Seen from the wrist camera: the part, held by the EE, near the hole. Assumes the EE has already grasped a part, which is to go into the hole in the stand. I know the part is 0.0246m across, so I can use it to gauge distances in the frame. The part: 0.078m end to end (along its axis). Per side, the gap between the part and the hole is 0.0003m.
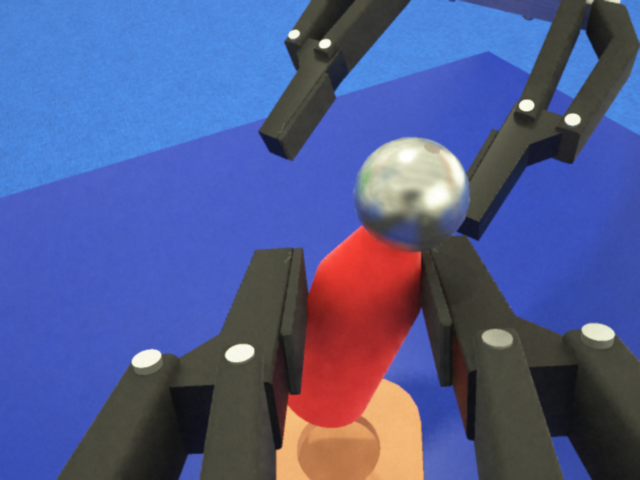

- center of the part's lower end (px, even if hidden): (324, 386)
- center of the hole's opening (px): (338, 447)
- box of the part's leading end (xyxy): [281, 350, 366, 427]
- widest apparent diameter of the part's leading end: 89 px
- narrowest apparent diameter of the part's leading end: 73 px
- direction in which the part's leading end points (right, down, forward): [-0.25, 0.72, 0.65]
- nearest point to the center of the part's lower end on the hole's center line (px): (329, 390)
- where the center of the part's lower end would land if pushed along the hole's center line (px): (333, 443)
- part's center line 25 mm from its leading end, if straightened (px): (314, 326)
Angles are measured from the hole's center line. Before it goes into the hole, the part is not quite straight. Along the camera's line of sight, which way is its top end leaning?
Toward the camera
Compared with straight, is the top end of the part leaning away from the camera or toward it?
Toward
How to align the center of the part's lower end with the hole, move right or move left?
right
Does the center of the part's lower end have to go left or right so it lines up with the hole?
right
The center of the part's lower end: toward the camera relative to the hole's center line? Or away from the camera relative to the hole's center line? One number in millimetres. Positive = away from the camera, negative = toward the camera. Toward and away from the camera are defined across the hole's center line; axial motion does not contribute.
+1.5
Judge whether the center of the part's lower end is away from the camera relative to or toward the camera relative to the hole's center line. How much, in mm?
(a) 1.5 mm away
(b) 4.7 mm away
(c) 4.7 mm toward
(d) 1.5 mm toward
a
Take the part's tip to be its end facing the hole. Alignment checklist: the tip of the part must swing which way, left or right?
right
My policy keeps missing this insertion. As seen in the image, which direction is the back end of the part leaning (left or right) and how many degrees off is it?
Right, 19 degrees
